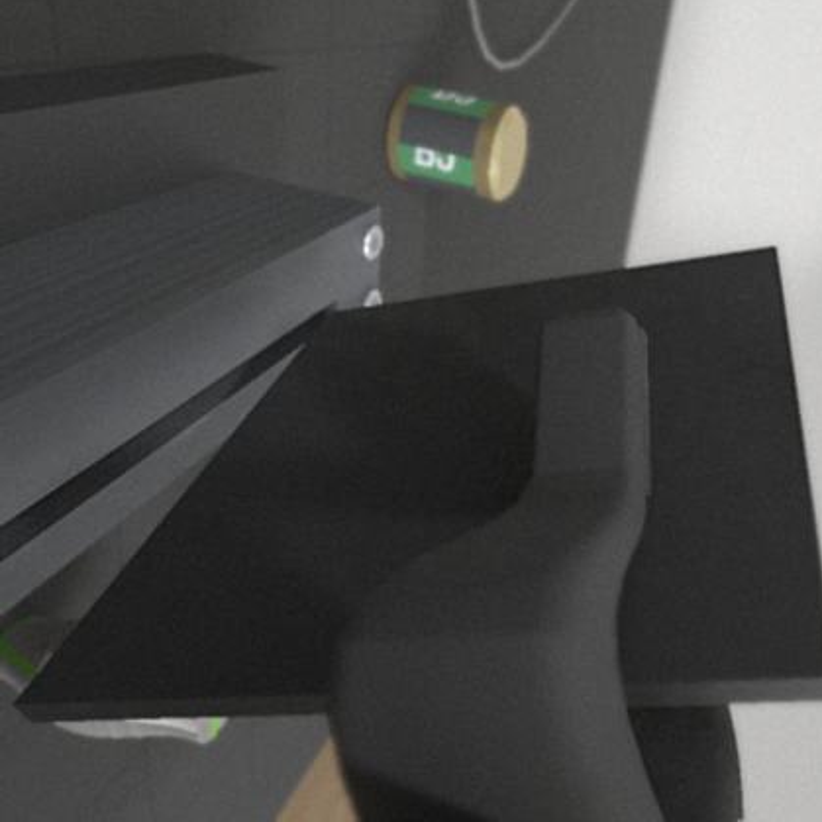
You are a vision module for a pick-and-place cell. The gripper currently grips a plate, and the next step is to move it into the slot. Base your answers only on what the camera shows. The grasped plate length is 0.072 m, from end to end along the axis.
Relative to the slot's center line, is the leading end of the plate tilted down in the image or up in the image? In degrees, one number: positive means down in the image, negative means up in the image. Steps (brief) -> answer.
Leading end at [222, 459]
50 mm back along its center line: [601, 418]
If it were straight, that would be at [599, 566]
The difference has a component of 139.5 px up in the image
At about 8.73 px/mm, that's 139.5 / 8.73 = 16.0 mm
Its tail end leans asin(16.0 / 50) = 19° that way, so its leading end points down in the image
Final answer: +19

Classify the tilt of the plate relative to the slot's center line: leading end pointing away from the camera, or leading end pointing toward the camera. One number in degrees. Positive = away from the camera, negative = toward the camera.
+11

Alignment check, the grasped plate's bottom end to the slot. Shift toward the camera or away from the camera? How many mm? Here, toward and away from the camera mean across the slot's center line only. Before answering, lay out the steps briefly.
Leading end at [222, 459], slot at [204, 402]
Gap along the axis ≈ 10.5 mm
Pushed straight in, it lands at [148, 438]
Its miss has a component of 37.7 px toward the camera
Scale that way ≈ 4.65 px/mm
Offset = 37.7 / 4.65 = 8.1 mm
Final answer: away, 8.1 mm

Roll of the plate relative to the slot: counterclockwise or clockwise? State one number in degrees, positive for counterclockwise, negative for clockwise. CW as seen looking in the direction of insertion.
+9

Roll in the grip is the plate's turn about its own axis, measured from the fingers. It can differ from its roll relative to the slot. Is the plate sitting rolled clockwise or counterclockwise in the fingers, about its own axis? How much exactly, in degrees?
clockwise, 27 deg

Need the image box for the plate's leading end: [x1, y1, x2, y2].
[11, 312, 336, 721]

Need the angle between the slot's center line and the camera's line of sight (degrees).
57 deg

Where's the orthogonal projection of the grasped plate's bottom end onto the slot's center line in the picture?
[271, 420]
